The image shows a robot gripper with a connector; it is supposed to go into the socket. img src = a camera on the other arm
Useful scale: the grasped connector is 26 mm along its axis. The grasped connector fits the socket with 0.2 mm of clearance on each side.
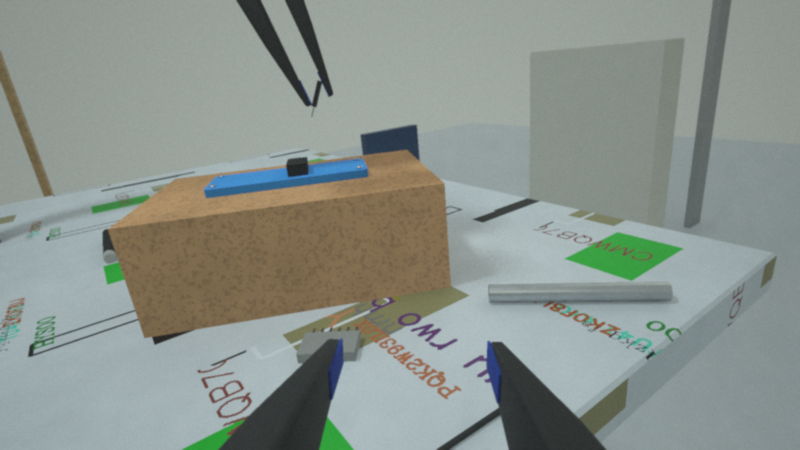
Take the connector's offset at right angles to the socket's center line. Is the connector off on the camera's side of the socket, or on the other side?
the other side
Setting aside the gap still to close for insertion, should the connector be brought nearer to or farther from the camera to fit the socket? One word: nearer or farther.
nearer
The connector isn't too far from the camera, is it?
Yes, it is.
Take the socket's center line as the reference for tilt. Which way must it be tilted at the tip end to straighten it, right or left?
right
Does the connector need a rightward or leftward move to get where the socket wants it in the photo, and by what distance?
Leftward, 16 mm
